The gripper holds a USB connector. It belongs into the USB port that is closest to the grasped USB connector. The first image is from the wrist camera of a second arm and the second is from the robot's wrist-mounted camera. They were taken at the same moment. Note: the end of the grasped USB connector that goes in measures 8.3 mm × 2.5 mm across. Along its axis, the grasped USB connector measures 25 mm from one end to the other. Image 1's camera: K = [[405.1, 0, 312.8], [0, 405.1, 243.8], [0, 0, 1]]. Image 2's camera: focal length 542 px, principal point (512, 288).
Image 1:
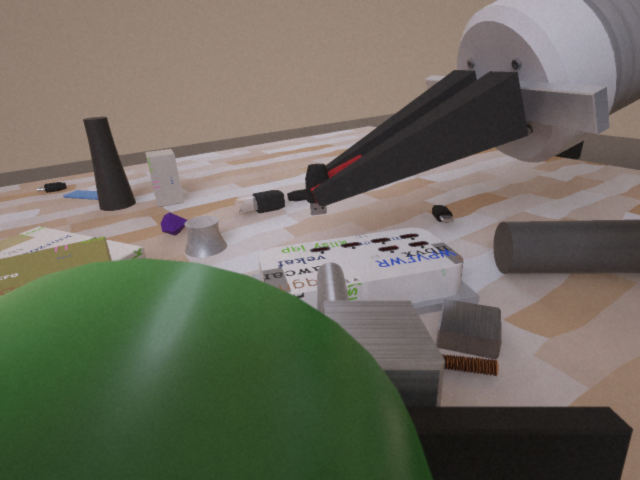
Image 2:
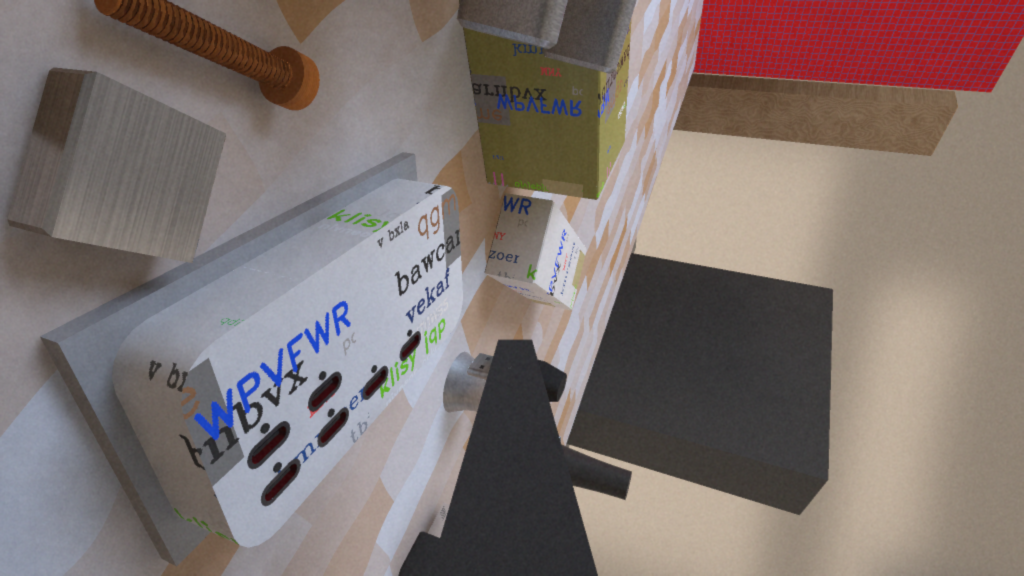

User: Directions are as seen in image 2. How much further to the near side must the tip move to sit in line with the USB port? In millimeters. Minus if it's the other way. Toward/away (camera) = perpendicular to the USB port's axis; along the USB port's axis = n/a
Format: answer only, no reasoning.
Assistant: 0
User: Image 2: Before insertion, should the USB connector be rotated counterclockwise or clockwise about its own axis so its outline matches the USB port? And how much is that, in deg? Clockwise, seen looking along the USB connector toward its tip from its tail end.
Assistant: 0°
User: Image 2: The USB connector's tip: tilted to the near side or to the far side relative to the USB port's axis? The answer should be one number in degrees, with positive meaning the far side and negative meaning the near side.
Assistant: 0
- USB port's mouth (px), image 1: (320, 249)
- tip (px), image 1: (318, 214)
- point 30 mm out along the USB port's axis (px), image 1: (317, 193)
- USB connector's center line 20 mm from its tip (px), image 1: (316, 174)
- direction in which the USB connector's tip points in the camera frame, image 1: [0.05, 0.91, 0.42]
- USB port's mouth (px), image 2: (410, 345)
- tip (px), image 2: (473, 363)
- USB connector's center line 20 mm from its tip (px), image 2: (544, 382)
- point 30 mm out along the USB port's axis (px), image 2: (510, 373)
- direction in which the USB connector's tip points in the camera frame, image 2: [-0.92, -0.20, 0.33]
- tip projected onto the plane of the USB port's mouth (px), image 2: (410, 346)
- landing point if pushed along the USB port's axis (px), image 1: (320, 249)
